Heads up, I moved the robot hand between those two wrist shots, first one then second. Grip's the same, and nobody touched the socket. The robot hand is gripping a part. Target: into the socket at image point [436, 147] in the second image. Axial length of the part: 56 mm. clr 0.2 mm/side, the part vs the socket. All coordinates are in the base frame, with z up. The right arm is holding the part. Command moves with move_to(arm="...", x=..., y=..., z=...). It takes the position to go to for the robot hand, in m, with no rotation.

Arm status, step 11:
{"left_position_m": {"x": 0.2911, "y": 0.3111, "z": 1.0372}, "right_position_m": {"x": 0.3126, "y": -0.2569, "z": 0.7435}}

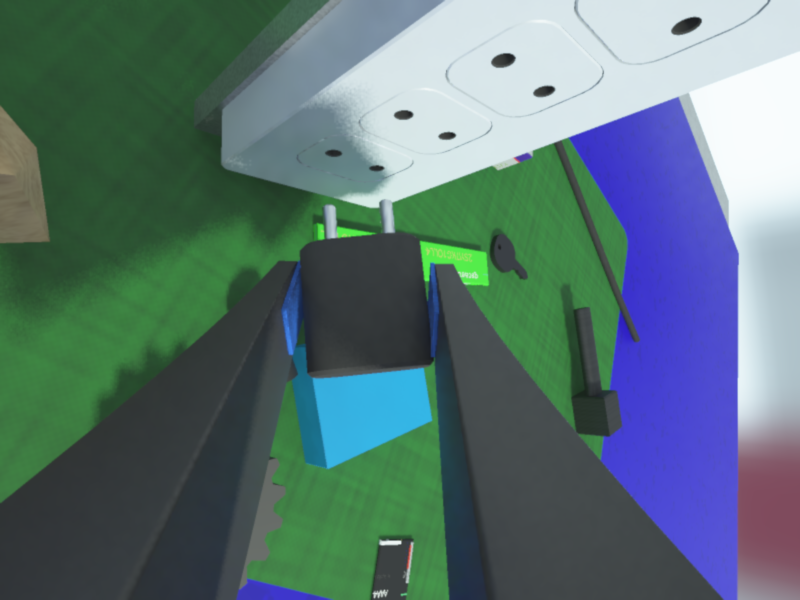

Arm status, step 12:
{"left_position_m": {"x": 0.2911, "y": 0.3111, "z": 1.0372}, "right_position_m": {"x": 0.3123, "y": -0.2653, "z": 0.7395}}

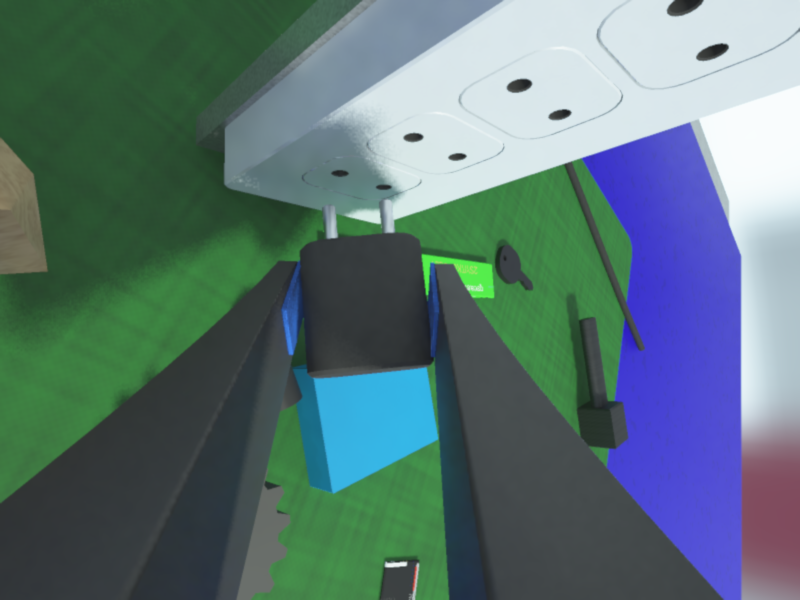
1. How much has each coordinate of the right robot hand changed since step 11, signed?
{"x": -0.0003, "y": -0.0084, "z": -0.0040}
